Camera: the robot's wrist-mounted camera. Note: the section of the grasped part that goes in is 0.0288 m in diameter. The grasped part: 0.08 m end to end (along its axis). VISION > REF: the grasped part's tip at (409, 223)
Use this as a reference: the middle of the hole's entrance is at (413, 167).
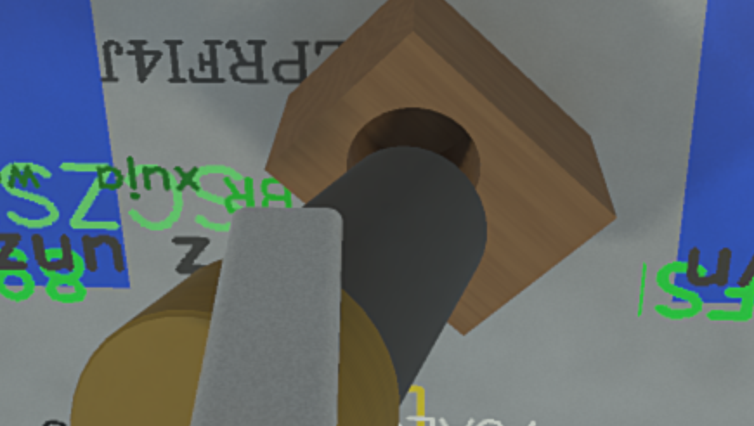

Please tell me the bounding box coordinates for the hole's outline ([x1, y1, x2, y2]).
[346, 107, 480, 223]

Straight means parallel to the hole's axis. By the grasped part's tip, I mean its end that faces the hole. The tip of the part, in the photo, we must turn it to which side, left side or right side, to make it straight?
left

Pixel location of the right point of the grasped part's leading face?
(487, 234)

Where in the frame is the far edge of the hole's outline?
(410, 224)

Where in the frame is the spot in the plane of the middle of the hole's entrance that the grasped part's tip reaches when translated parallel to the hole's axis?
(412, 133)

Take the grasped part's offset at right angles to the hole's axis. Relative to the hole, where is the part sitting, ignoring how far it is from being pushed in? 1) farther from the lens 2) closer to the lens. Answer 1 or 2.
2

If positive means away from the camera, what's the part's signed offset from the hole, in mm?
-8.5 mm

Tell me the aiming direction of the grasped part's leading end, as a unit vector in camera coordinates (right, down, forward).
[0.32, -0.11, 0.94]

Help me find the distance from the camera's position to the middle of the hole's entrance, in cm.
20.9 cm

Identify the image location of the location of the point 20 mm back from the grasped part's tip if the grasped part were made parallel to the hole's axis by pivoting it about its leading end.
(406, 293)

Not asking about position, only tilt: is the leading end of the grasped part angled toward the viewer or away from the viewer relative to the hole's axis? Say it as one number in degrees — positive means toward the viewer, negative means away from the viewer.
-14.6

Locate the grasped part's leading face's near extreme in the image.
(417, 147)

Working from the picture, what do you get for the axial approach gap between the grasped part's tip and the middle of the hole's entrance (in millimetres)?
34.6

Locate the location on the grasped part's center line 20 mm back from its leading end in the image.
(376, 261)
